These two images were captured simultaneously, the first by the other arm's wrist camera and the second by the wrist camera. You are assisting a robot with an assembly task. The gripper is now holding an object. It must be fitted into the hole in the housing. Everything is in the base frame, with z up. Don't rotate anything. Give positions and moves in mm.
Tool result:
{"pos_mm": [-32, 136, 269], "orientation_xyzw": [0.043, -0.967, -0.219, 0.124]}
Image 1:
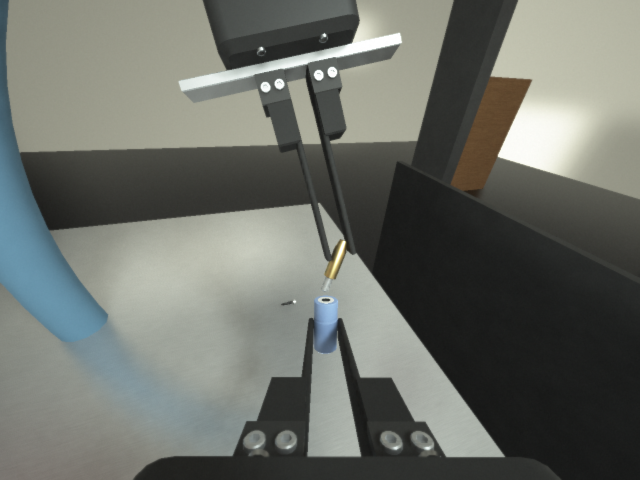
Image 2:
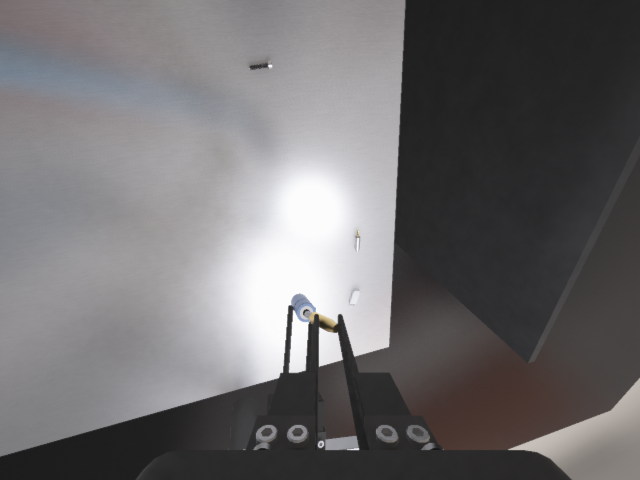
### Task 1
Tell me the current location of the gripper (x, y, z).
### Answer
[-32, 136, 269]
